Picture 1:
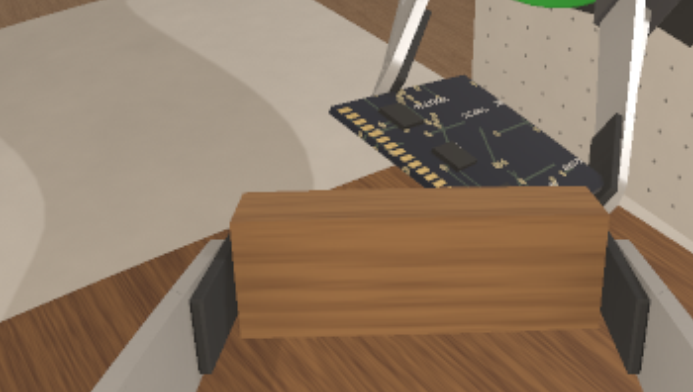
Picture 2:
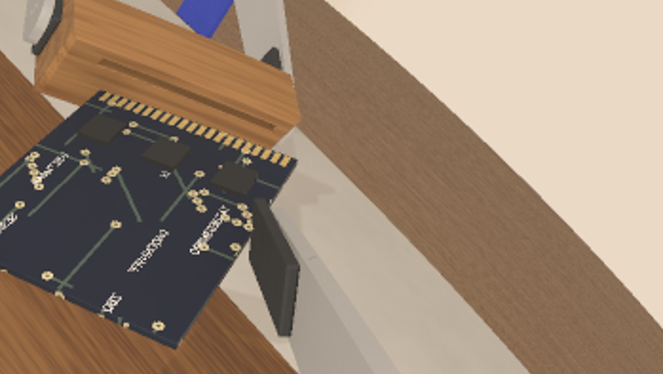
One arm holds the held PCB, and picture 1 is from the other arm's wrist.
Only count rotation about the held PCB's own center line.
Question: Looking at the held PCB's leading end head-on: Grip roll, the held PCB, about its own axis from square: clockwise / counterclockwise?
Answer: Counterclockwise

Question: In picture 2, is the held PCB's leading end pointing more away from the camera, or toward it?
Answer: Away

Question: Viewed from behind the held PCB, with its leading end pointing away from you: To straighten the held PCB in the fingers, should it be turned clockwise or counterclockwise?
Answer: Counterclockwise

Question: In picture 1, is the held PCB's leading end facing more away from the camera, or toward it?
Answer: Toward

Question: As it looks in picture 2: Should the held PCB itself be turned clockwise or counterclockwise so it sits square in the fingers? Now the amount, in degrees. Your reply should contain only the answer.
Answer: Counterclockwise, 3°
